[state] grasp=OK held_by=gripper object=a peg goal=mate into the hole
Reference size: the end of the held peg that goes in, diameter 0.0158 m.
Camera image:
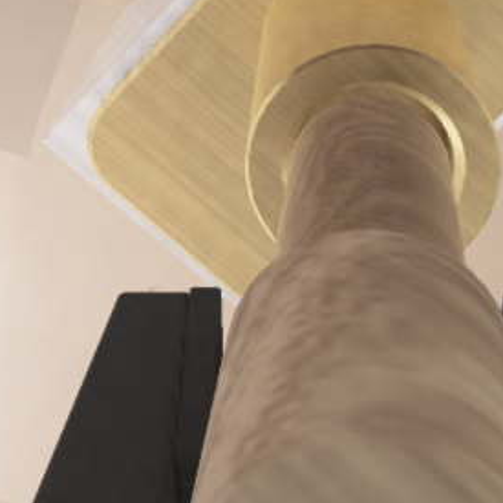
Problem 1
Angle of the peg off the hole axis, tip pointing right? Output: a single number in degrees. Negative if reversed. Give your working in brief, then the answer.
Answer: Tip at x=369, y=164
30 mm back along its center line: x=368, y=323
If it were straight, that would be at x=387, y=328
The difference has a component of 17.9 px left
At about 13.25 px/mm, that's 17.9 / 13.25 = 1.4 mm
Its tail end leans asin(1.4 / 30) = 3° that way, so its tip points right
Final answer: 3
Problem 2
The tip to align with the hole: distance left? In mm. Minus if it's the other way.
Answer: -0.3
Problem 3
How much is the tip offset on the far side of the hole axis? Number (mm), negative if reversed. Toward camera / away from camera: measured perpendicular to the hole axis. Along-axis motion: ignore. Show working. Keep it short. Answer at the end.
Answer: Tip at x=369, y=164, hole at x=373, y=168
Gap along the axis ≈ 5.4 mm
Pushed straight in, it lands at x=367, y=143
Its miss has a component of 25.4 px towards the camera
Scale that way ≈ 8.98 px/mm
Offset = 25.4 / 8.98 = 2.8 mm
Final answer: -2.8
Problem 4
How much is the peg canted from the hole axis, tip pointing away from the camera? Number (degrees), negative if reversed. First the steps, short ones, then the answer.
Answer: If it were straight, the peg would be seen about 24° from end-on
It's seen about 23° from end-on
Its tail end leans 24 - 23 = 1° towards the camera, so its tip points away from the camera
Final answer: 1
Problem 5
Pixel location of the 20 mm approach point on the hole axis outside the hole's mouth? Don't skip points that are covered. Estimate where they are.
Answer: x=384, y=262
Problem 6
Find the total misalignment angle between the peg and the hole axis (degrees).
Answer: 3
